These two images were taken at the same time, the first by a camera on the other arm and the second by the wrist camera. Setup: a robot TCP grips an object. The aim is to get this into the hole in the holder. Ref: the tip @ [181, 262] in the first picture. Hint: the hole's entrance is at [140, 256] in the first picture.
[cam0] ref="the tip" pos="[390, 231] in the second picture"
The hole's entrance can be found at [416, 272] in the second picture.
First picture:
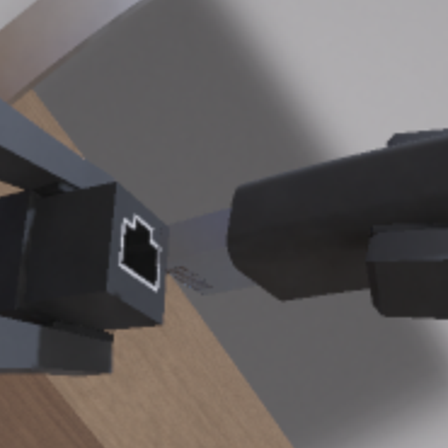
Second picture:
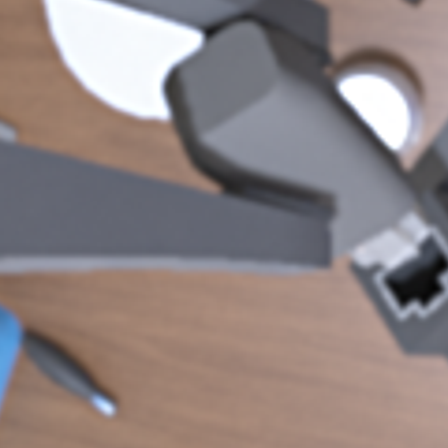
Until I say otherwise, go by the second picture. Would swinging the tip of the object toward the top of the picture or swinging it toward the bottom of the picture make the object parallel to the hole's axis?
up
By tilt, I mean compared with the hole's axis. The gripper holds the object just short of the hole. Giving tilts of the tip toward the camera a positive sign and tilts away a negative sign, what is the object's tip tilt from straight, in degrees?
-10.0°
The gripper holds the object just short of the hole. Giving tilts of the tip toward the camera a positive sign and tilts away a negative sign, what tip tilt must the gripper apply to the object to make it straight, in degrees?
+10.0°
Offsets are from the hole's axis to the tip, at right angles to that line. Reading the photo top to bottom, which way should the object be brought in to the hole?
Toward the bottom
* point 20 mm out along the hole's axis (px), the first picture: [254, 241]
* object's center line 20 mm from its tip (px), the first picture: [291, 237]
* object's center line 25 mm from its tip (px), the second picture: [327, 176]
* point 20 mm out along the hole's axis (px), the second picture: [346, 263]
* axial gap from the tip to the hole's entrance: 10 mm
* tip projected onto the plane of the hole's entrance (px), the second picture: [421, 237]
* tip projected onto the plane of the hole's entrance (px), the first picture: [127, 269]
